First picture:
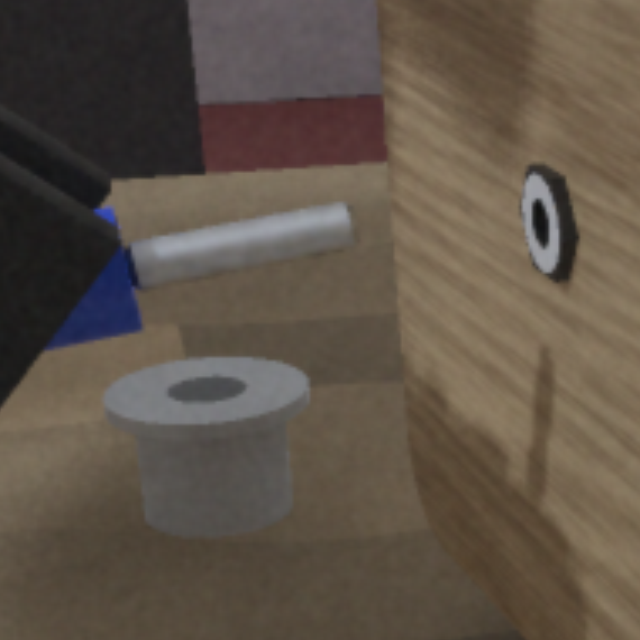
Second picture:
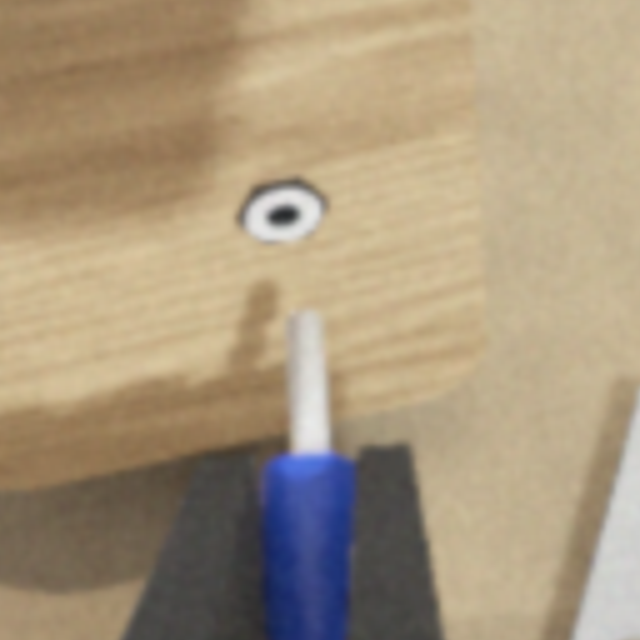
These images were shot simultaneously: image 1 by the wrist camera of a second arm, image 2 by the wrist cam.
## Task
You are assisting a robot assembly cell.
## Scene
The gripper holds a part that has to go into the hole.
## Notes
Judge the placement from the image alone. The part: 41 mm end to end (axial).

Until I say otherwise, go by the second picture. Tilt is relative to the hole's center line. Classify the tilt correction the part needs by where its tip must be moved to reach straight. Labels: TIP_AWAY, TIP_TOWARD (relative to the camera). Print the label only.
TIP_AWAY

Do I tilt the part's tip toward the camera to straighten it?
No.

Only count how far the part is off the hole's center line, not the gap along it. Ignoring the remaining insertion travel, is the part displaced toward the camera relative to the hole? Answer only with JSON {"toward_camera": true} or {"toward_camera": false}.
{"toward_camera": true}
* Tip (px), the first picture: (356, 223)
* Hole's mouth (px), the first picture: (541, 223)
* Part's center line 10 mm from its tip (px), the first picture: (231, 248)
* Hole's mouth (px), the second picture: (283, 215)
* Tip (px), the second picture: (304, 316)
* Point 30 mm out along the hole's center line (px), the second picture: (337, 437)
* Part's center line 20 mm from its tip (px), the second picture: (311, 491)
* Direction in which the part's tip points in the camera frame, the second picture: [-0.08, -0.88, 0.46]
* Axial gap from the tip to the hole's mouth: 15.6 mm
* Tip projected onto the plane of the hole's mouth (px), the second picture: (278, 206)
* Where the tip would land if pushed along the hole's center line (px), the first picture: (538, 201)

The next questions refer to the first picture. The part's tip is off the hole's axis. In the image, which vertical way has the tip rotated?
Up
